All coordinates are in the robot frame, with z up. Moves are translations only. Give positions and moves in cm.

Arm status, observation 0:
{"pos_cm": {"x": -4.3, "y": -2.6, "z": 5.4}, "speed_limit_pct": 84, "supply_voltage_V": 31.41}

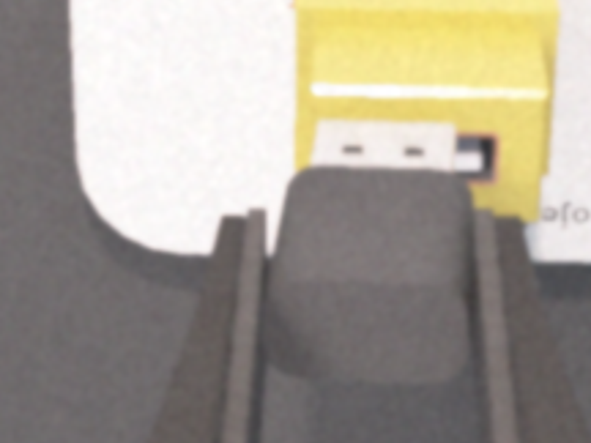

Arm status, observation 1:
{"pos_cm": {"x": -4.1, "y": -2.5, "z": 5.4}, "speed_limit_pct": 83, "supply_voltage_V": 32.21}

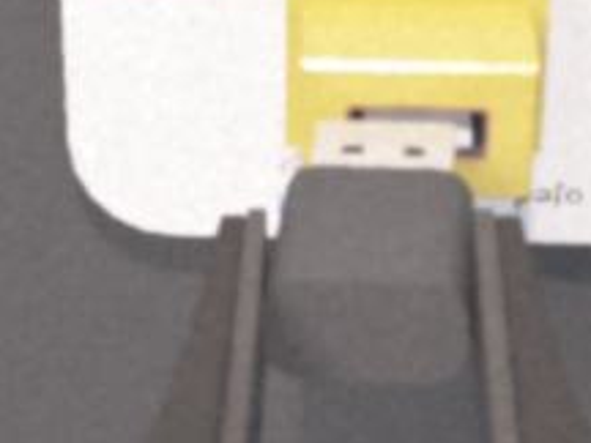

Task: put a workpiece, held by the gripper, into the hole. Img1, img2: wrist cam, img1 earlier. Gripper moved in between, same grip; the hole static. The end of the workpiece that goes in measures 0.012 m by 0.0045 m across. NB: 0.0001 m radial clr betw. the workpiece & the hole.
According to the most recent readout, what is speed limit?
83%

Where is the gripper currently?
{"x": -4.1, "y": -2.5, "z": 5.4}

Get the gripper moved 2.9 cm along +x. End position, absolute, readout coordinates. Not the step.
{"x": -1.2, "y": -2.5, "z": 5.4}

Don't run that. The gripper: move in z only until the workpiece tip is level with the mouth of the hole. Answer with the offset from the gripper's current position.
{"x": 0.0, "y": 0.0, "z": -0.2}

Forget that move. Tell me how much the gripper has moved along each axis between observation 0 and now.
{"x": 0.2, "y": 0.1, "z": 0.0}
